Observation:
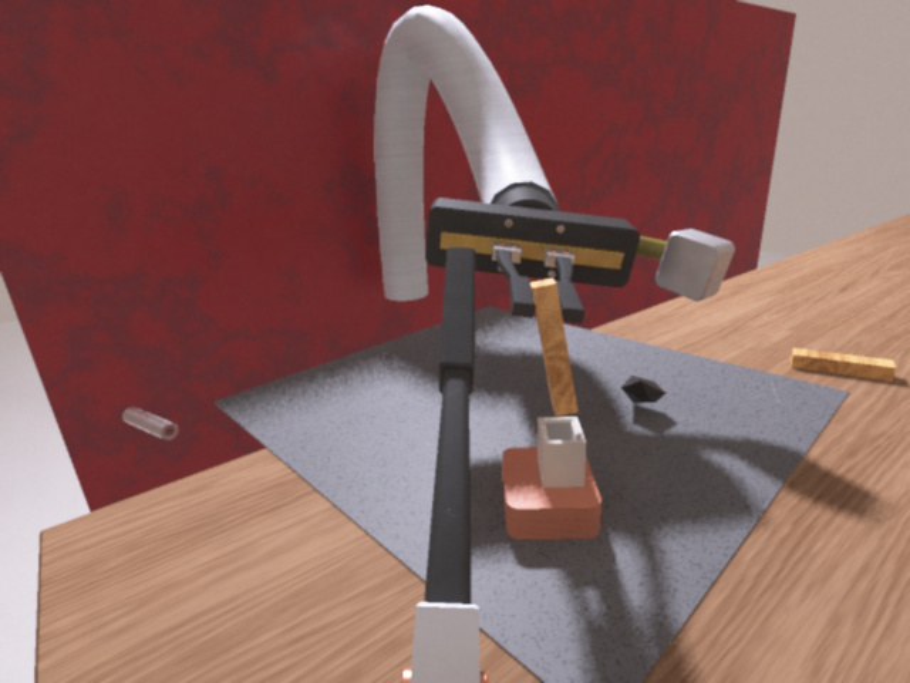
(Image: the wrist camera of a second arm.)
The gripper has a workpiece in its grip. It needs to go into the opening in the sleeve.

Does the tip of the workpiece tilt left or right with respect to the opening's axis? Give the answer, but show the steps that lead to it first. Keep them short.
Tip at [564, 408]
50 mm back along its center line: [548, 313]
If it were straight, that would be at [566, 314]
The difference has a component of 18.8 px left
At about 2.13 px/mm, that's 18.8 / 2.13 = 8.8 mm
Its back end leans asin(8.8 / 50) = 10° that way, so its tip points right
So: Right
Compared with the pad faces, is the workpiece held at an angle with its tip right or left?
Right
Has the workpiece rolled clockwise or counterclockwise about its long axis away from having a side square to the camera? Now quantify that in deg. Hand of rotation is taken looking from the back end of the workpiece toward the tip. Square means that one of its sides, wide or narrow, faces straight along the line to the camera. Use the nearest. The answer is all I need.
4° counterclockwise
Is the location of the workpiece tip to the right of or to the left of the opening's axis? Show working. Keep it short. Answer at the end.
Tip at [564, 408], opening at [560, 429]
Gap along the axis ≈ 11.8 mm
Pushed straight in, it lands at [564, 428]
Its miss has a component of 3.5 px right
Scale that way ≈ 1.99 px/mm
Offset = 3.5 / 1.99 = 1.8 mm
So: Right
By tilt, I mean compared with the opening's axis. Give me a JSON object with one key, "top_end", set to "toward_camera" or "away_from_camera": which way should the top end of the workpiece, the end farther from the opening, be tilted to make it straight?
{"top_end": "toward_camera"}
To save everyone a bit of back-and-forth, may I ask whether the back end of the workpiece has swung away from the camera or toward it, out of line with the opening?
Away
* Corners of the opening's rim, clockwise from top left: [545, 421], [571, 420], [577, 438], [549, 439]
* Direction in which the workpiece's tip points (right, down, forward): [0.21, 0.95, 0.24]
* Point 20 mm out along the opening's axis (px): [561, 394]
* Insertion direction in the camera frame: [0.06, 0.93, 0.35]
